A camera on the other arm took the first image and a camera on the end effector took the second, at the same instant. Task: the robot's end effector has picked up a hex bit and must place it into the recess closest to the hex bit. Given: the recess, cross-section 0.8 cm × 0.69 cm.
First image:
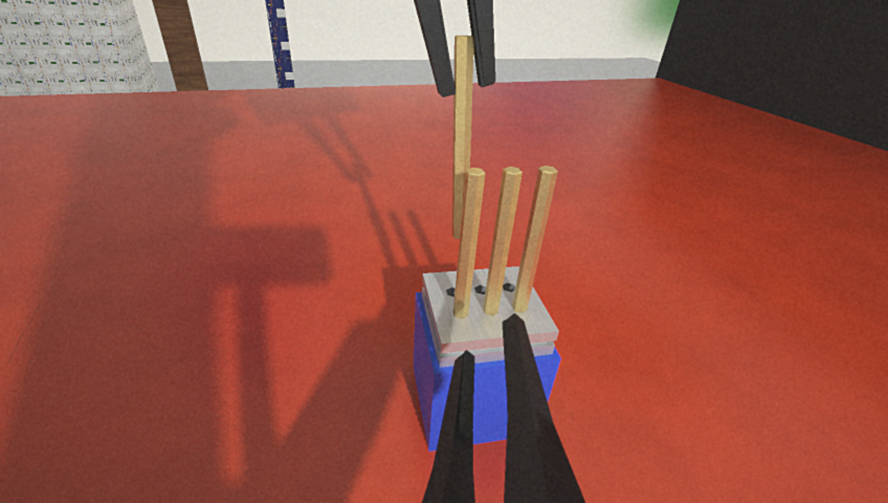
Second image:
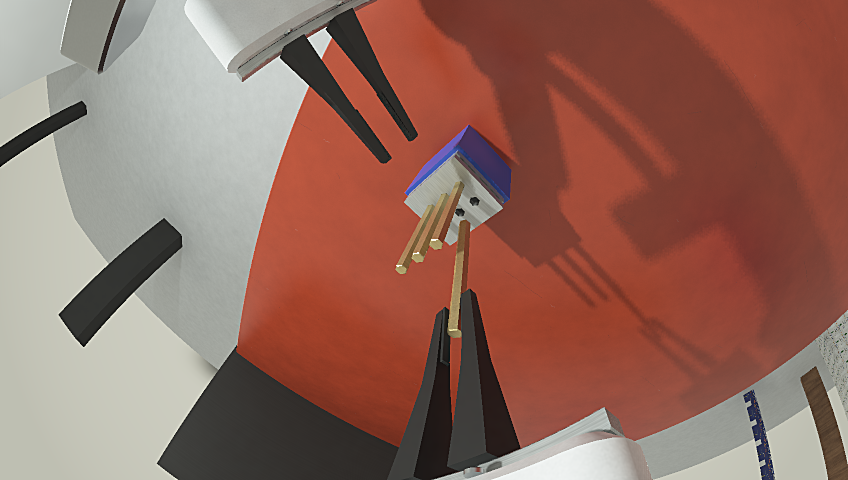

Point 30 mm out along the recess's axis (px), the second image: (468, 222)
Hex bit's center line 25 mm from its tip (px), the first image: (460, 184)
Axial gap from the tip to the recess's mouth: 35.3 mm
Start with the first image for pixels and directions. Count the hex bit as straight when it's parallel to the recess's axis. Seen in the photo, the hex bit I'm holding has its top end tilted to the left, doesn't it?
Yes
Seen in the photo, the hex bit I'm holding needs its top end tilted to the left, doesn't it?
No
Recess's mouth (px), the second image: (474, 201)
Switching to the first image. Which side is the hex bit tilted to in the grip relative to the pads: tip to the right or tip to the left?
Left
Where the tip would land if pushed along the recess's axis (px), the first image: (454, 295)
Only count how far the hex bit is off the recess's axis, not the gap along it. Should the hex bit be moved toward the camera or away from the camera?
away from the camera
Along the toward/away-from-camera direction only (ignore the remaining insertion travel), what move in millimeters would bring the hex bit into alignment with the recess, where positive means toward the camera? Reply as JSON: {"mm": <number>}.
{"mm": -2.7}
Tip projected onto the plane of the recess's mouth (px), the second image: (472, 198)
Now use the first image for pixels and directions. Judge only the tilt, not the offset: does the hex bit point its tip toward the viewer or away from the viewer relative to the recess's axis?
Toward
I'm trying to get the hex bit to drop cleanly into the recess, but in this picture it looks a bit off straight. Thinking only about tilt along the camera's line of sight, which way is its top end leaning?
Away from the camera
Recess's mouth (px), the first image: (453, 292)
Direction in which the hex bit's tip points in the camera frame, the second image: [0.14, -0.63, 0.76]
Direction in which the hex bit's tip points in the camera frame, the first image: [0.00, 0.89, 0.45]
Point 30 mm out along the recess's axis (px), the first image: (457, 242)
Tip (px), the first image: (459, 236)
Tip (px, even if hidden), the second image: (464, 223)
